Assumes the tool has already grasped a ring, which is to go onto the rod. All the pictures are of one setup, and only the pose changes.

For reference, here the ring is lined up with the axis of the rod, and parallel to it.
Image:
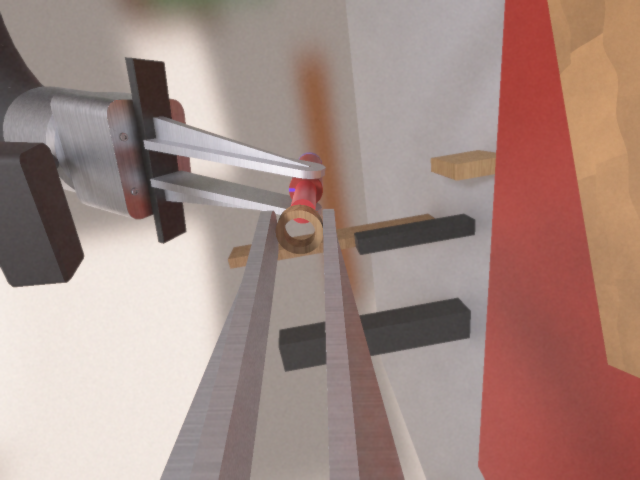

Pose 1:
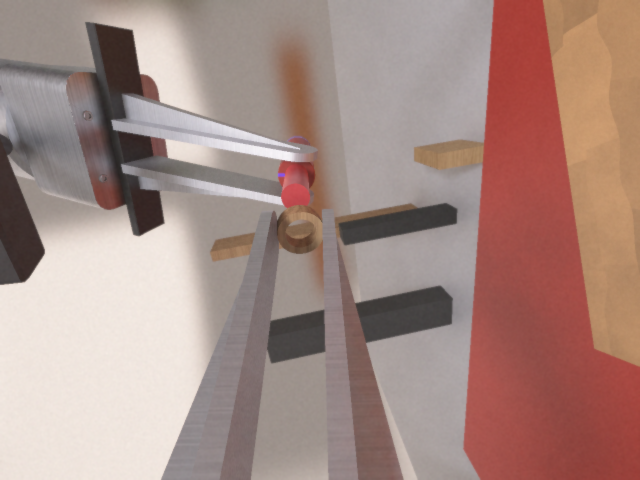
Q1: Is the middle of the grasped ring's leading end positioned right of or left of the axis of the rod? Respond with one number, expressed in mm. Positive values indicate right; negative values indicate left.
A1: 1.8
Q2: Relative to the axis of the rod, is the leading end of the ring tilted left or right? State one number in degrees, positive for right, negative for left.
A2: -7
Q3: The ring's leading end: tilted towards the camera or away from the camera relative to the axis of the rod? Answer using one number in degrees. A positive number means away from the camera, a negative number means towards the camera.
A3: -3
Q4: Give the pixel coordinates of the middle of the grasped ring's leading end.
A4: (299, 225)

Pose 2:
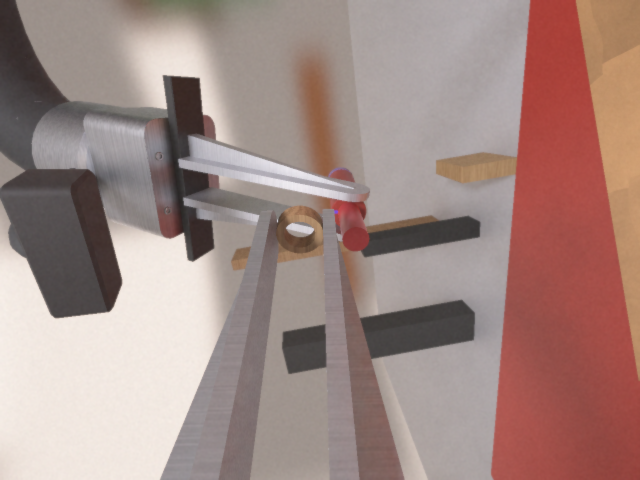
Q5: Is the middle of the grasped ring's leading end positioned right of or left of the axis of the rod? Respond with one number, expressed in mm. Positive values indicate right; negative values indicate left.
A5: -23.2
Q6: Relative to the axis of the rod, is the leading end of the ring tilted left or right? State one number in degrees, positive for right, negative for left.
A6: 0
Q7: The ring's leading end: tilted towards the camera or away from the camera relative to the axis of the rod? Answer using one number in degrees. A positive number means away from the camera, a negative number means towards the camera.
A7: -12
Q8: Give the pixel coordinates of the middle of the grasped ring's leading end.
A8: (300, 224)

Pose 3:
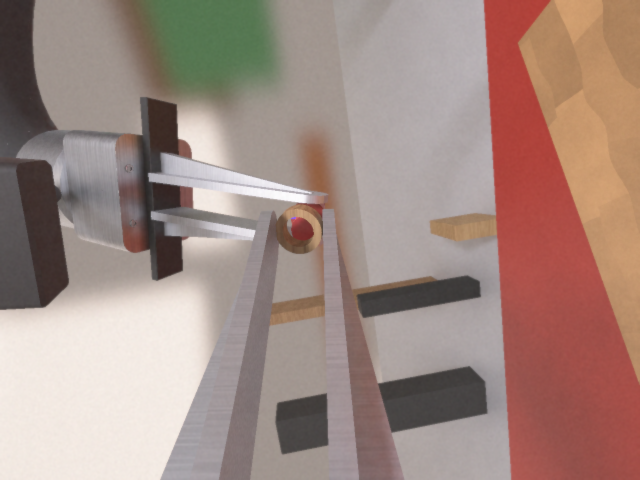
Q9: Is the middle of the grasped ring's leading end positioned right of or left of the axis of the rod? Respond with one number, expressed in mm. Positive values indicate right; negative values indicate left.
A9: -0.7
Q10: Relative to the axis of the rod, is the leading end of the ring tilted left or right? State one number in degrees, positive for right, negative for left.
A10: 8
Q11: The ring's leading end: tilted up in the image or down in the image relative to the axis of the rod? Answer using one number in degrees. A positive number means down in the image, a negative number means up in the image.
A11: -9
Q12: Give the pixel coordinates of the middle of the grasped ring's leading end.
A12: (301, 226)
